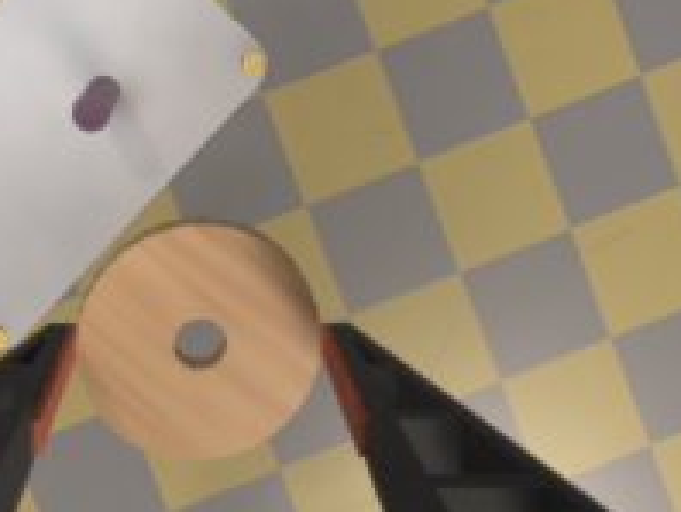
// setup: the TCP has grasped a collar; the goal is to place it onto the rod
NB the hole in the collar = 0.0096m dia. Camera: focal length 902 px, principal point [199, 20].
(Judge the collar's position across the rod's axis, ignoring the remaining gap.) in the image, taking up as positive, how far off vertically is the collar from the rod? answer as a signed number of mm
-34.0 mm

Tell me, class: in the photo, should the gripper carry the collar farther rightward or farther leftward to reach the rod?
It should carry it farther leftward.

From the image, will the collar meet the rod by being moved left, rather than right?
Yes

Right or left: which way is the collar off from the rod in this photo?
It's off to the right.
